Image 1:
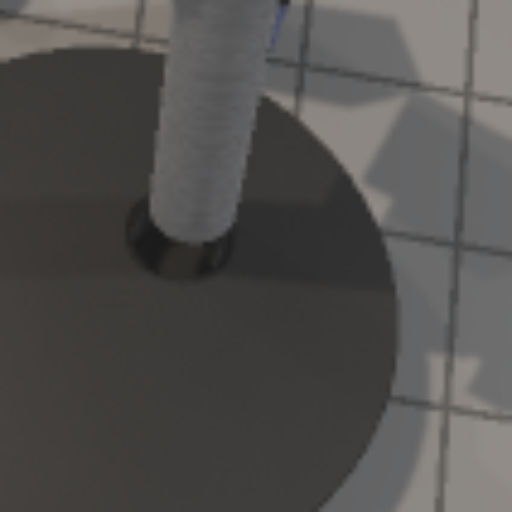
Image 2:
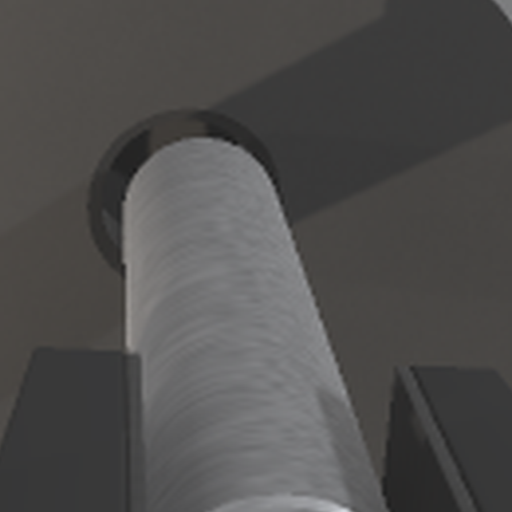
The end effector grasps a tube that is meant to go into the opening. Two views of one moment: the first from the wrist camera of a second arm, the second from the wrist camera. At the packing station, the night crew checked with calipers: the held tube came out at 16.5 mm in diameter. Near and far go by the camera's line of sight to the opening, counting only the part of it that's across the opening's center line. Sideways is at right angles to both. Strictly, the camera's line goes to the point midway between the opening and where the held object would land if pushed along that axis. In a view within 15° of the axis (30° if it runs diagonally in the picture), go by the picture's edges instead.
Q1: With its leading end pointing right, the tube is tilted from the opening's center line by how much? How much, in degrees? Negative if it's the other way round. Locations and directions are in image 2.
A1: +4

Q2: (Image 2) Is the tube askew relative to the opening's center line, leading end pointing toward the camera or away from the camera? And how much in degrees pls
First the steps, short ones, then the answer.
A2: If it were straight, the tube would be seen about 22° from end-on
It's seen about 14° from end-on
Its back end leans 22 - 14 = 8° toward the camera, so its leading end points away from the camera
So: Away, 8 deg

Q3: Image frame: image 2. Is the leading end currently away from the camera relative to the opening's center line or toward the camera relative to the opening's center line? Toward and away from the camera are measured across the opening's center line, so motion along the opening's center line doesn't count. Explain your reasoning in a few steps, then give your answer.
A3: Image 2: leading end at [201, 214], opening at [184, 203]
Image 1: leading end at [192, 207], opening at [179, 235]
Let g be the gap along the axis, d the offset away from image 2's camera, and s the offset to the right in image 2
s ≈ 1.1 mm
In image 2 it looks 1.8 mm out along the axis: 0.36 g + 0.93 d - 0.01 s = 1.8
In image 1 it looks 5.9 mm out along the axis: 0.45 g - 0.85 d + 0.27 s = 5.9
Solving: g = 9.3 mm, d = -1.7 mm
So: Toward
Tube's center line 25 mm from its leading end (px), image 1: [205, 127]
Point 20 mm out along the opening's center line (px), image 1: [196, 189]
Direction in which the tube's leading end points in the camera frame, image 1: [0.01, 0.47, 0.88]
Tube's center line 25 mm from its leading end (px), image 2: [212, 278]
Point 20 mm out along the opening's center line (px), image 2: [216, 267]
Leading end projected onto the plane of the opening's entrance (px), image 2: [186, 186]
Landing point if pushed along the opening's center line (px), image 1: [185, 228]
